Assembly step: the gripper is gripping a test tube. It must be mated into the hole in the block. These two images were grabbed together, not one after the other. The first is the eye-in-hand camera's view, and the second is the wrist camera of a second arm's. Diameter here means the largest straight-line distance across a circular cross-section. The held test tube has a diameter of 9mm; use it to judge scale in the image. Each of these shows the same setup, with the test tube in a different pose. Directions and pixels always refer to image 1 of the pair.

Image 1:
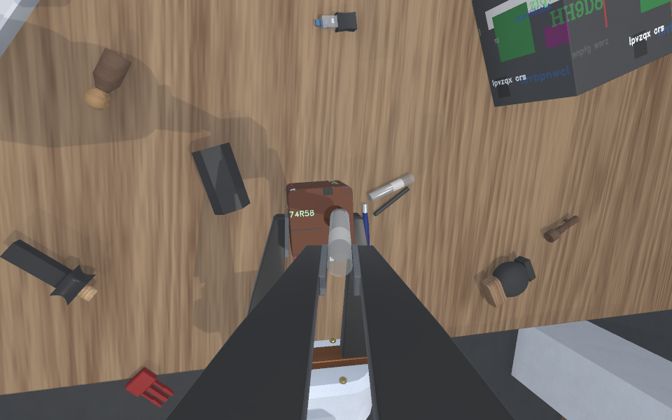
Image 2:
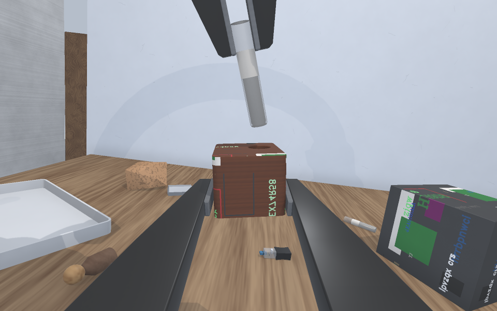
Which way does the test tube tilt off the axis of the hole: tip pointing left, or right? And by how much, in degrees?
11° right
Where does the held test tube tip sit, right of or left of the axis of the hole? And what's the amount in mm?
0 mm
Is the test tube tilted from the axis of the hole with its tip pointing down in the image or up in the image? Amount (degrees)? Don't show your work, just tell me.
8° up
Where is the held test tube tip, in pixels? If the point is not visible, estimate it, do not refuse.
(339, 216)
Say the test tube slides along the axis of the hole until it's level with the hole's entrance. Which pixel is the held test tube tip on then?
(335, 212)
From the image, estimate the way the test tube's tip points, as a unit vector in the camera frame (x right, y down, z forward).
[0.01, -0.33, 0.94]
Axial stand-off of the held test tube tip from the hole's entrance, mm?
11 mm

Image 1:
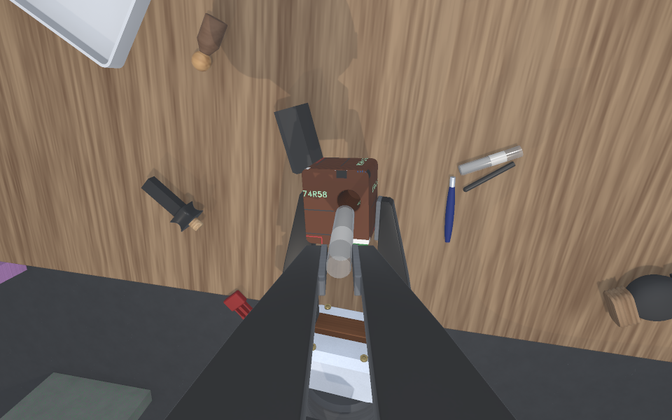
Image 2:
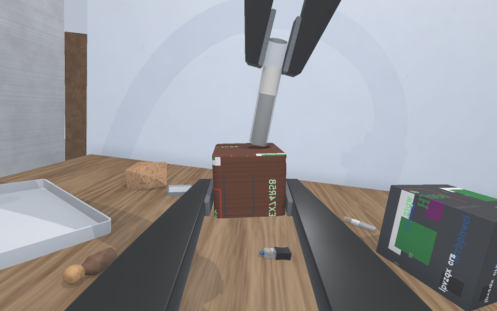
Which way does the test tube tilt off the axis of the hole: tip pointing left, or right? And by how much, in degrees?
11° left
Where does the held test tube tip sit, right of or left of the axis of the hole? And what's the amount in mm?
1 mm left
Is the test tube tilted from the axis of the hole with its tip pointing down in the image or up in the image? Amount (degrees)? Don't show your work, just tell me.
2° up
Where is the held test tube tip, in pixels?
(345, 213)
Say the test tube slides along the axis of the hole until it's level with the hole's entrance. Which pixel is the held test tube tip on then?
(346, 211)
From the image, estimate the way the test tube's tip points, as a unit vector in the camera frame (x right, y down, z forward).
[0.07, -0.38, 0.92]
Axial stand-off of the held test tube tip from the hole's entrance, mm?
2 mm

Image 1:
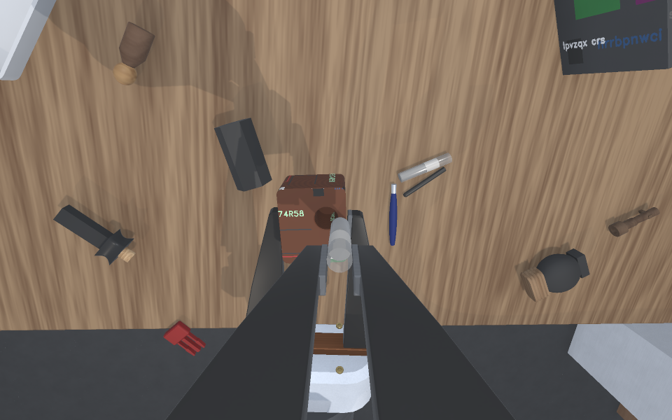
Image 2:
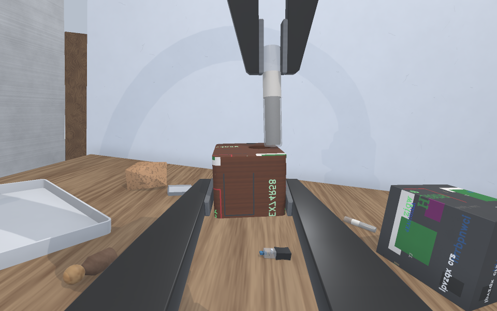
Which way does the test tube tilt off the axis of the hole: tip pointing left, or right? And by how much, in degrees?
1° right
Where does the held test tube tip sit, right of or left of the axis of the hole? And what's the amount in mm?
7 mm right
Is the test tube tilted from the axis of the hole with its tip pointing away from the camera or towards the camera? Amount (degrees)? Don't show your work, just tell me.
8° away
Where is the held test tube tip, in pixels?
(340, 225)
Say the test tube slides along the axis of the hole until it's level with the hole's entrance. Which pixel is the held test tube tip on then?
(340, 225)
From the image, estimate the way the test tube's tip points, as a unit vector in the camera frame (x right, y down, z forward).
[0.02, -0.20, 0.98]
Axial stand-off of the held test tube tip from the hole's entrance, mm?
1 mm

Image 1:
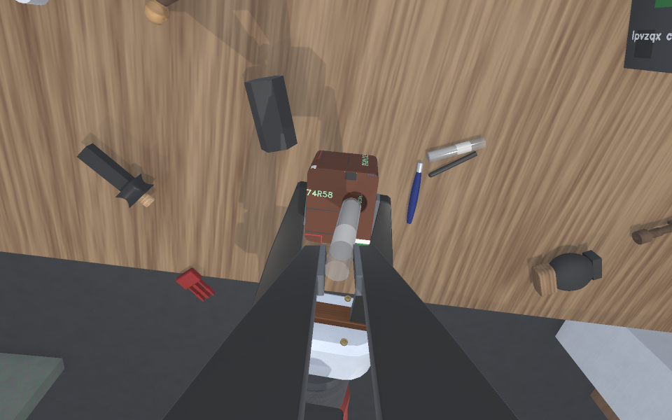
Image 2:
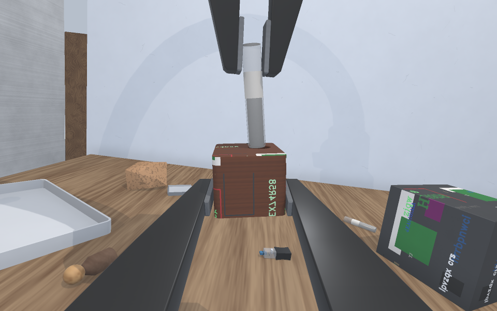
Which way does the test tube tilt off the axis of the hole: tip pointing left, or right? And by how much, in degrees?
3° right
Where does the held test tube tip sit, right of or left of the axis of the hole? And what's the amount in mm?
1 mm left
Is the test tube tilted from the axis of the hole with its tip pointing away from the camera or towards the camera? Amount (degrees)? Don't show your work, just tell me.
3° towards
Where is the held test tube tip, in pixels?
(351, 205)
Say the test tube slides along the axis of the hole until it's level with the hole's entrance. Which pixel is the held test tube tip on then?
(351, 205)
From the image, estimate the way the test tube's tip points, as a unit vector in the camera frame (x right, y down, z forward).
[0.15, -0.48, 0.86]
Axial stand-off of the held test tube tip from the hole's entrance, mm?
0 mm
